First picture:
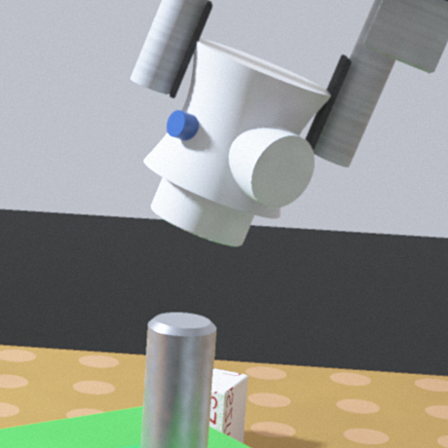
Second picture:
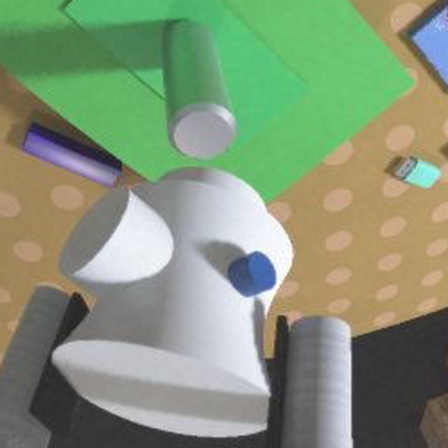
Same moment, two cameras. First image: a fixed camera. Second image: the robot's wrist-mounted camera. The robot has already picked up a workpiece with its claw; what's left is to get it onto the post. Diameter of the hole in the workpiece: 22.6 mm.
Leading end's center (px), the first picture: (196, 225)
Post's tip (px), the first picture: (182, 320)
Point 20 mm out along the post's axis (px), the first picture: (186, 259)
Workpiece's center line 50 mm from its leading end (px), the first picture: (258, 79)
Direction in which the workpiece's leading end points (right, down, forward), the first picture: [-0.37, 0.91, 0.20]
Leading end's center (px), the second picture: (208, 208)
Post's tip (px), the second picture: (202, 135)
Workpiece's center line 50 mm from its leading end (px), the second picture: (167, 379)
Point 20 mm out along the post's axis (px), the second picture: (210, 177)
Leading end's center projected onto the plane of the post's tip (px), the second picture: (195, 140)
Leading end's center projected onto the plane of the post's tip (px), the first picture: (190, 319)
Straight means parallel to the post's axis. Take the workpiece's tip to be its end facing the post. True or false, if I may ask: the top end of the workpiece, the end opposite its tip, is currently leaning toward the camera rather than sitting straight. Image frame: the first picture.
False
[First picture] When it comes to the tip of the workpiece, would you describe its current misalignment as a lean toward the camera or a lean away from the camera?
Toward
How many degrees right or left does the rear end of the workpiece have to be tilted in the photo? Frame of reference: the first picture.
19° left.
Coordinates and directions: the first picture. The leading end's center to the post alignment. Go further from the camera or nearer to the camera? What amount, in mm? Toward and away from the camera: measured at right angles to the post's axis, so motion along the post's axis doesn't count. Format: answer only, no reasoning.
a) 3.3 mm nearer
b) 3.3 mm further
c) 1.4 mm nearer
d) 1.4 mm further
c
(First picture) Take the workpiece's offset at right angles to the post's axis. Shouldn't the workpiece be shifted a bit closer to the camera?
Yes
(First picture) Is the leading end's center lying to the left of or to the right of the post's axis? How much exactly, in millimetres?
Right, 2.4 mm
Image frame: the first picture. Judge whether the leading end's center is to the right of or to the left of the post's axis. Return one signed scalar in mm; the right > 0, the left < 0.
2.4
